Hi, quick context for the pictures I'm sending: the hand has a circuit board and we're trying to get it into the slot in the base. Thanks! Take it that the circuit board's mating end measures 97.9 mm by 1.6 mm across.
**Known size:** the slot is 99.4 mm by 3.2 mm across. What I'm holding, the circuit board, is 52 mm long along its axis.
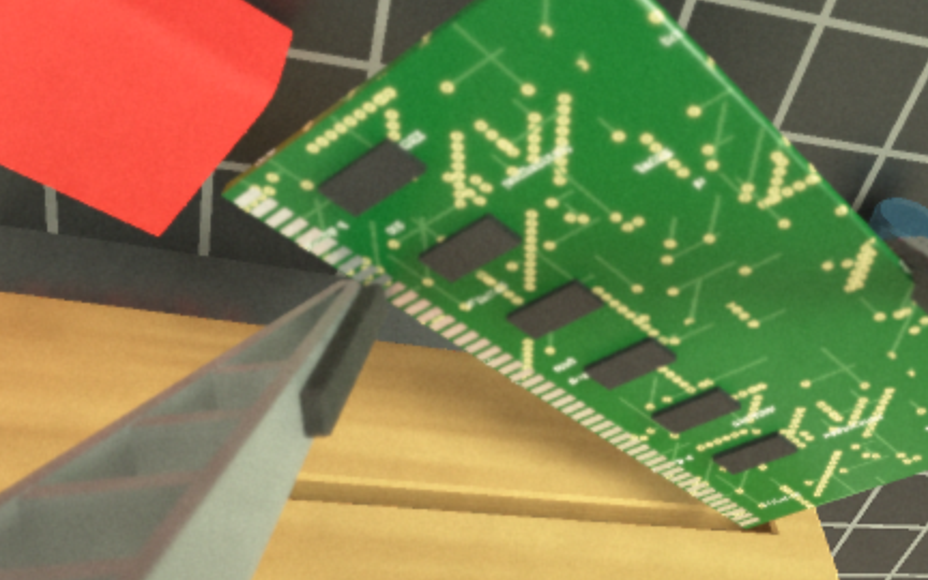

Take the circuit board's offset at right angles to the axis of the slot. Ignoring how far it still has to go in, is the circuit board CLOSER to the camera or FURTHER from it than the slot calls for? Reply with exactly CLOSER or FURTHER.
CLOSER
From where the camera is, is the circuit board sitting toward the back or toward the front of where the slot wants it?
front
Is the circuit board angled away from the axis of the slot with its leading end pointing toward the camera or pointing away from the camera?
away
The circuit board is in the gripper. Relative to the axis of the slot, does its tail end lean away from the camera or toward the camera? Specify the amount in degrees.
1.9 degrees toward
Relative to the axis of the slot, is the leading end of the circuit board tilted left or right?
left
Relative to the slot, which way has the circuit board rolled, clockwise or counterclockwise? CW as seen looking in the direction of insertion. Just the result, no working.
clockwise
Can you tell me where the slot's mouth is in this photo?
[483, 500]
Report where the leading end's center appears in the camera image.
[536, 391]
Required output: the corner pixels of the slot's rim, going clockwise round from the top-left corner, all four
[131, 463], [763, 513], [768, 530], [125, 483]
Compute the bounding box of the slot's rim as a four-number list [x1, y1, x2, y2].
[125, 463, 768, 530]
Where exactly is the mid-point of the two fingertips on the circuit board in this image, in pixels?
[640, 275]
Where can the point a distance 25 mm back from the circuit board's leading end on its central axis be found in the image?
[682, 324]
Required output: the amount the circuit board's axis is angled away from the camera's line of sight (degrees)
51.2
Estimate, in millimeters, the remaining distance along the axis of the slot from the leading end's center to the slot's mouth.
26.9 mm
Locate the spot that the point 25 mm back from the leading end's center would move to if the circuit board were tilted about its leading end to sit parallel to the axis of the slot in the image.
[596, 255]
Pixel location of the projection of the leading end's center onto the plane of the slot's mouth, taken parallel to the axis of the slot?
[483, 510]
